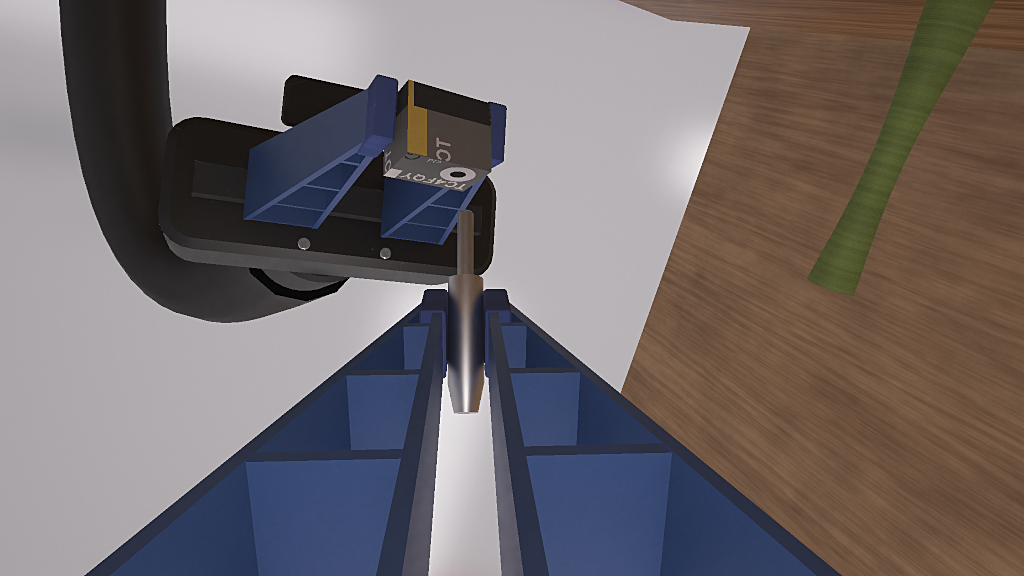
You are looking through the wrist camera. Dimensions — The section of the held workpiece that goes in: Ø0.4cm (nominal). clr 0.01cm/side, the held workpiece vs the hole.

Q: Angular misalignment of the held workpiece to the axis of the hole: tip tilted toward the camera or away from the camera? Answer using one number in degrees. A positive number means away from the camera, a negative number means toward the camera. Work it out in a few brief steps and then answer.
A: If it were straight, the held workpiece would be seen about 70° from end-on
It's seen about 67° from end-on
Its back end leans 70 - 67 = 3° toward the camera, so its tip points away from the camera
=> +3

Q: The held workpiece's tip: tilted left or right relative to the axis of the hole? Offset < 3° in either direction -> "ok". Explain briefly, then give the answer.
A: Tip at (465, 211)
50 mm back along its center line: (465, 410)
If it were straight, that would be at (466, 411)
The difference has a component of 0.9 px left
At about 4.26 px/mm, that's 0.9 / 4.26 = 0.2 mm
Its back end leans asin(0.2 / 50) = 0° that way
=> ok

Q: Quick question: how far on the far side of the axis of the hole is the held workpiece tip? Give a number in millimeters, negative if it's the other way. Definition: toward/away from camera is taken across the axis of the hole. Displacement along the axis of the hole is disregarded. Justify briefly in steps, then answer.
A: Tip at (465, 211), hole at (457, 174)
Gap along the axis ≈ 11.0 mm
Pushed straight in, it lands at (465, 171)
Its miss has a component of 3.3 px toward the camera
Scale that way ≈ 1.53 px/mm
Offset = 3.3 / 1.53 = 2.2 mm
=> -2.2
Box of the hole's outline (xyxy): [449, 171, 465, 177]
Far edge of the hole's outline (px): (457, 177)
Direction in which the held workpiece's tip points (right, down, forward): [-0.02, -0.96, 0.28]
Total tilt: 3°
